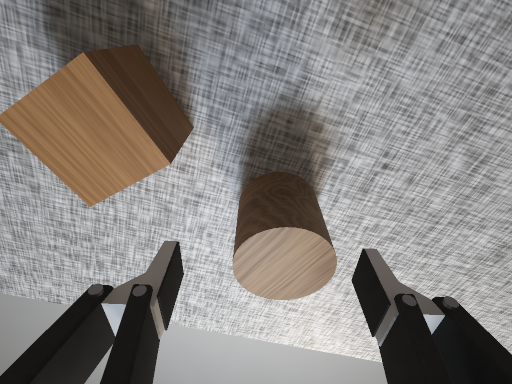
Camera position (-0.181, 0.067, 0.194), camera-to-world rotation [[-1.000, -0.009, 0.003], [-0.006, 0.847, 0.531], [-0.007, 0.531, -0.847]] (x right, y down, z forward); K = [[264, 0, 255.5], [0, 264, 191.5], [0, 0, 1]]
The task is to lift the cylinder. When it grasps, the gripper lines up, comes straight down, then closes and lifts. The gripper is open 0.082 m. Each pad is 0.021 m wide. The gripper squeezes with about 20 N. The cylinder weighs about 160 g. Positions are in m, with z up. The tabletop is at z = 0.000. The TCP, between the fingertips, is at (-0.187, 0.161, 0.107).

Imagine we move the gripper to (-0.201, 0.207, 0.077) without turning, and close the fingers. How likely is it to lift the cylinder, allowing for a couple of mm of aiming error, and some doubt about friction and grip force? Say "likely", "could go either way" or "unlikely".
unlikely

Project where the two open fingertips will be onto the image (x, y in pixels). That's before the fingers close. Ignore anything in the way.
(225, 275) and (349, 279)

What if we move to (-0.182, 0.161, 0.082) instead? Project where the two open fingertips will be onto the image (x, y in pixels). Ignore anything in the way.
(182, 224) and (332, 230)

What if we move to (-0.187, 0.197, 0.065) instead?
(204, 250) and (325, 255)

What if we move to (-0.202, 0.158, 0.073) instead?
(221, 211) and (364, 217)
